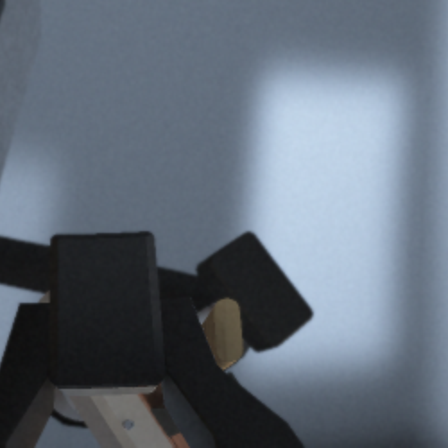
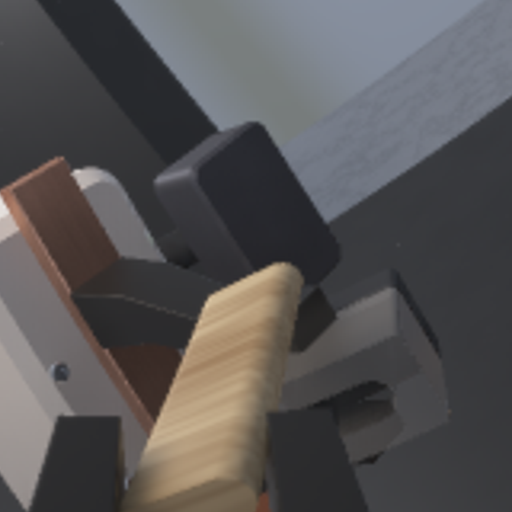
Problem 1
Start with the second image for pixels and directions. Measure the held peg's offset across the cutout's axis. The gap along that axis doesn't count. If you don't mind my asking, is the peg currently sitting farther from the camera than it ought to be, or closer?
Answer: closer

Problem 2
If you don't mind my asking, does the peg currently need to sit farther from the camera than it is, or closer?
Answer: farther

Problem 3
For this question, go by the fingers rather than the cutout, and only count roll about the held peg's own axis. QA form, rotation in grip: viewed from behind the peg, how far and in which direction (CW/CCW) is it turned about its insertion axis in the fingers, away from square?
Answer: 30° CCW

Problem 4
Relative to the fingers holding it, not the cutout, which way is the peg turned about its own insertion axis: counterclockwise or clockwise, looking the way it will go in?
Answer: Counterclockwise

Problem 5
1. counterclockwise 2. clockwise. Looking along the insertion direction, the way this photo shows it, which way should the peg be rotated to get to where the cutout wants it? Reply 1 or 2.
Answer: 2

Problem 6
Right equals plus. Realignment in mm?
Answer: 18.4 mm
